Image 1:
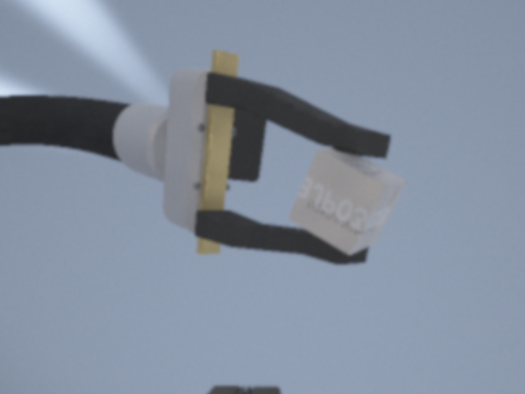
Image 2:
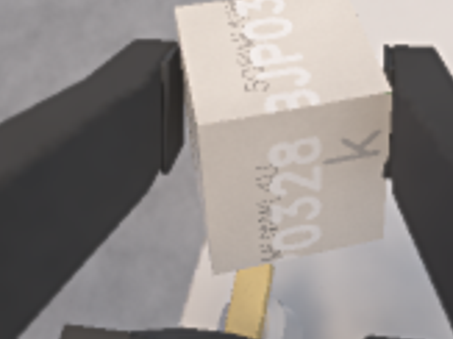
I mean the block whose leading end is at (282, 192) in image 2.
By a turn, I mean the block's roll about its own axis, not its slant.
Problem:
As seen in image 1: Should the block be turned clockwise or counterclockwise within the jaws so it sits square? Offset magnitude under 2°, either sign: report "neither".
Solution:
counterclockwise
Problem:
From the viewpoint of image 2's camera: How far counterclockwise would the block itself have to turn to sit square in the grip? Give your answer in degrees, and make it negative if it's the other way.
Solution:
-16
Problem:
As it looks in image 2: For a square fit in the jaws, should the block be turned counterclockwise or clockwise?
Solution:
clockwise
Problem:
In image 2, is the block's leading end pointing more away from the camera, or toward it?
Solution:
away
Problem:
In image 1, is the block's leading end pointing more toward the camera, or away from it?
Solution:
toward
